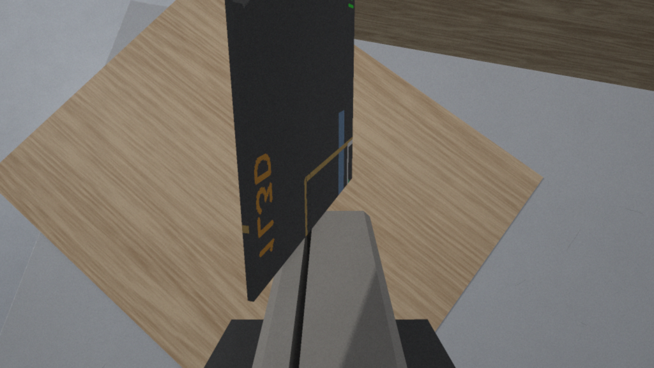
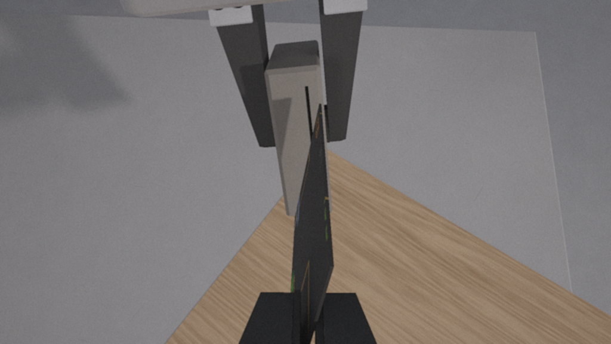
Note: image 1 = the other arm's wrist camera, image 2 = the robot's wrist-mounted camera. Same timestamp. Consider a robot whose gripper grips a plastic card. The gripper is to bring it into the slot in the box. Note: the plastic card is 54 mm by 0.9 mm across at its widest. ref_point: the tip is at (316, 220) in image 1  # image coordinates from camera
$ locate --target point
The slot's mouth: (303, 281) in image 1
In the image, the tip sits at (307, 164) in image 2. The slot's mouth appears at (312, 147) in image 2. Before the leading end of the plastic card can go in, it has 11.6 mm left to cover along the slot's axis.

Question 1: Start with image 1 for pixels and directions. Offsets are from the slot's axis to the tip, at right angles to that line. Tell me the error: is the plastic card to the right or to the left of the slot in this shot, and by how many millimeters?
To the right, 2.7 millimeters
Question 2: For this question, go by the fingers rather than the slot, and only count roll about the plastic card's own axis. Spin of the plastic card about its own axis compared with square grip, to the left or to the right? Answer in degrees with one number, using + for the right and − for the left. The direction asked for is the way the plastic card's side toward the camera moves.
-11
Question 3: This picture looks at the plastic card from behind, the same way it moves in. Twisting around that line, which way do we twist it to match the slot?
Counterclockwise.
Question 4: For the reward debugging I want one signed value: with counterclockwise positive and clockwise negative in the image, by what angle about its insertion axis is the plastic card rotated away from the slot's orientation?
-16°
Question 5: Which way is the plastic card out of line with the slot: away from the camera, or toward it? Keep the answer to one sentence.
It is out of line away from the camera.
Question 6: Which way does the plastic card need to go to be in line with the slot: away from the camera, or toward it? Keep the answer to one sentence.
It needs to go toward the camera.
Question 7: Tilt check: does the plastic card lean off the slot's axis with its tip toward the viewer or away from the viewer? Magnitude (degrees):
0°
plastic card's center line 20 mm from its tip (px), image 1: (315, 113)
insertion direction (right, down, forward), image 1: [0.00, 0.95, 0.31]
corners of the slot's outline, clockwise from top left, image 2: (304, 88), (308, 88), (319, 197), (316, 197)
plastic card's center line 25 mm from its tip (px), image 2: (306, 199)
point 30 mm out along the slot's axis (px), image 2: (313, 183)
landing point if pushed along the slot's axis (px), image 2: (307, 152)
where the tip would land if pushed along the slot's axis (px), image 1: (317, 275)
